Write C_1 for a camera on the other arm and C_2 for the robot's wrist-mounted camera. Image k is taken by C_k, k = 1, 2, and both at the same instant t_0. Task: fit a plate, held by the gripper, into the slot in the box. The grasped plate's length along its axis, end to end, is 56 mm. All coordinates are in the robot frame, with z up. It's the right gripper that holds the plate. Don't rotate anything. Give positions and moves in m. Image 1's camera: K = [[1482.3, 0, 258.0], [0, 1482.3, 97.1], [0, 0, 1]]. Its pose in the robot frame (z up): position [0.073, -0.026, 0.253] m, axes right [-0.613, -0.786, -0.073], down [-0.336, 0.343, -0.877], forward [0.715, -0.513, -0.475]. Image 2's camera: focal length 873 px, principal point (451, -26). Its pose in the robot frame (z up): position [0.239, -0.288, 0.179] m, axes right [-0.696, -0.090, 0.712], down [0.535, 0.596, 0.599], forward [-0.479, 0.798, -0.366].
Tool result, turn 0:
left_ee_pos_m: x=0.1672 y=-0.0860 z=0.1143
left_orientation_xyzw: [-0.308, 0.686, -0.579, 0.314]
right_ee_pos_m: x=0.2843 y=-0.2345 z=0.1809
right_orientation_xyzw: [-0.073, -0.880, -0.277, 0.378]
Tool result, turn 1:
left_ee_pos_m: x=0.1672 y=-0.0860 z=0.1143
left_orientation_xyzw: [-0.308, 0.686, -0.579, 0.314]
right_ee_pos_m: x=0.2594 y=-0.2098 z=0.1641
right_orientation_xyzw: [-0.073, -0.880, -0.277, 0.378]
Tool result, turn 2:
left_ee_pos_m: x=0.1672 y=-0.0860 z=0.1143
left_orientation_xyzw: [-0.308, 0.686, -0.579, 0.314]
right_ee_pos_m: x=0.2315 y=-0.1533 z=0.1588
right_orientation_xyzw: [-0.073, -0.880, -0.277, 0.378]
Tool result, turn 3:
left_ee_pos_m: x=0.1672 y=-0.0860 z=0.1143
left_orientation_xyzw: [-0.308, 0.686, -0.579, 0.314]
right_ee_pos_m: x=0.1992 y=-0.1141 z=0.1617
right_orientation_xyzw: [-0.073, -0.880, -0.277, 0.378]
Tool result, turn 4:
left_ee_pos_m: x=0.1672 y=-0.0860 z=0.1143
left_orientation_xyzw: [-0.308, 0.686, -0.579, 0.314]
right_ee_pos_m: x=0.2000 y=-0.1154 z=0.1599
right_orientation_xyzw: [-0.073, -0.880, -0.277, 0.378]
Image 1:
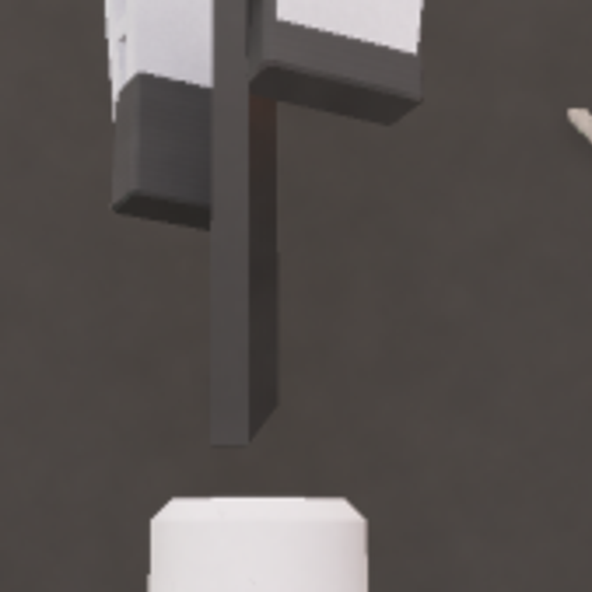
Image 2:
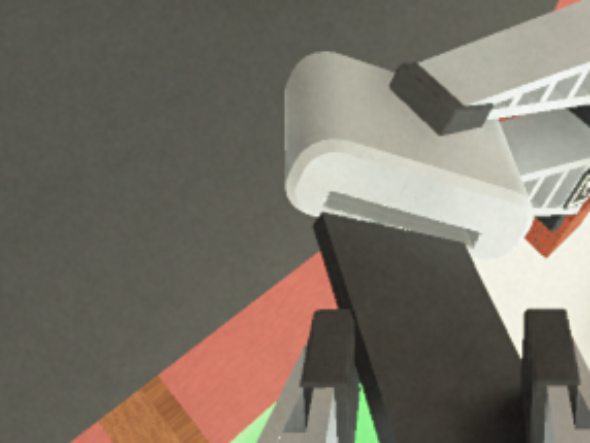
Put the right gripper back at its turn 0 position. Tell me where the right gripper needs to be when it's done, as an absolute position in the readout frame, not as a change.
x=0.2843 y=-0.2345 z=0.1809
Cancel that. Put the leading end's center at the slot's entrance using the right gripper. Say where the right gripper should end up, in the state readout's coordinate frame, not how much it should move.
x=0.1933 y=-0.1065 z=0.1575
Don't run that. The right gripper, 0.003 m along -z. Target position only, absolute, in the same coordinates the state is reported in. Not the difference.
x=0.2000 y=-0.1154 z=0.1569
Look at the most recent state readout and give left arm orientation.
[-0.308, 0.686, -0.579, 0.314]
